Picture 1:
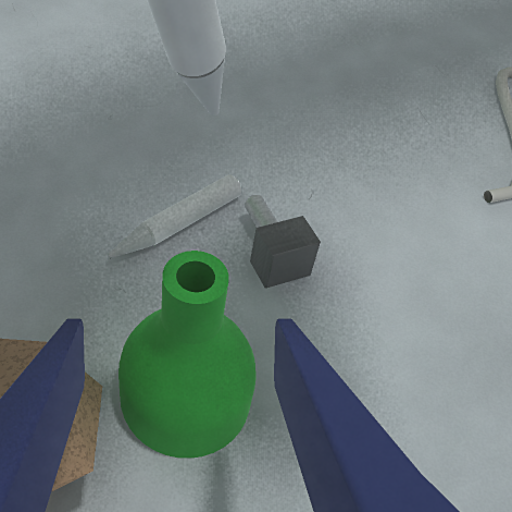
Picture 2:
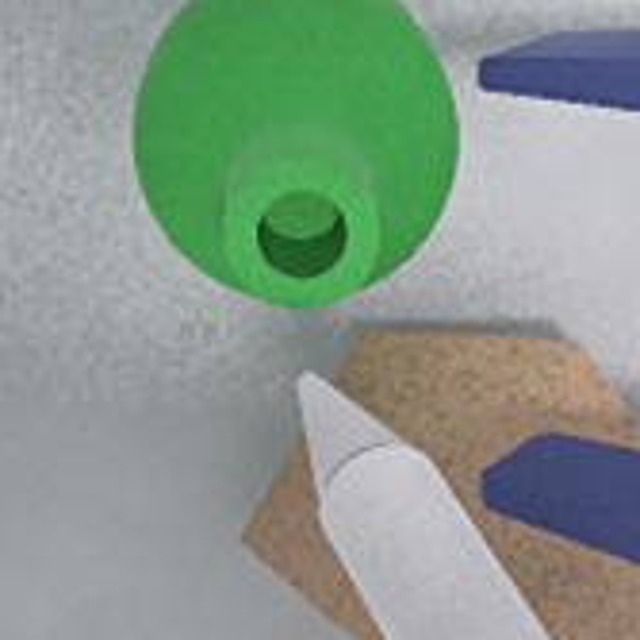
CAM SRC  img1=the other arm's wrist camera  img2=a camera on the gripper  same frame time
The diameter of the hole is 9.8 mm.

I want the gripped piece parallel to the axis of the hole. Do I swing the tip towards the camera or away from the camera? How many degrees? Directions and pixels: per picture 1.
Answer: towards, 19 deg

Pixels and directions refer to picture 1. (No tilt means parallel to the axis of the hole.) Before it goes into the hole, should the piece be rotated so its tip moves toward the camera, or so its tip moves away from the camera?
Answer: It should be rotated so its tip moves toward the camera.

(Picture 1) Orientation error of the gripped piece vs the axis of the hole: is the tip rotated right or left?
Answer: right

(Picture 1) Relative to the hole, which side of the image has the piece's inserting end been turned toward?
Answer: Right
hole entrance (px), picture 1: (195, 276)
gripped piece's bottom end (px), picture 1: (214, 111)
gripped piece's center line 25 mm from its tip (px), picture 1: (188, 23)
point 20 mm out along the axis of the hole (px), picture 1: (200, 222)
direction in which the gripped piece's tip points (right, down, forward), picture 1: [0.21, 0.42, 0.88]
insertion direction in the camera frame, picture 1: [-0.04, 0.68, 0.73]
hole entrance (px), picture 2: (302, 235)
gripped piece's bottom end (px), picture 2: (307, 381)
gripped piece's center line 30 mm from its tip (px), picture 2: (435, 588)
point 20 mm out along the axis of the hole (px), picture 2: (305, 287)
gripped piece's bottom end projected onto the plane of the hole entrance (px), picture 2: (300, 228)
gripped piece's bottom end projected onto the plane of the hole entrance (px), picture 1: (198, 275)

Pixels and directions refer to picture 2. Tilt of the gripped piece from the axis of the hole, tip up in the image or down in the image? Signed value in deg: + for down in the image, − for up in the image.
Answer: -14

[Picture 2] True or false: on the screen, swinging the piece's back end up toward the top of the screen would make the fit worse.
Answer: False
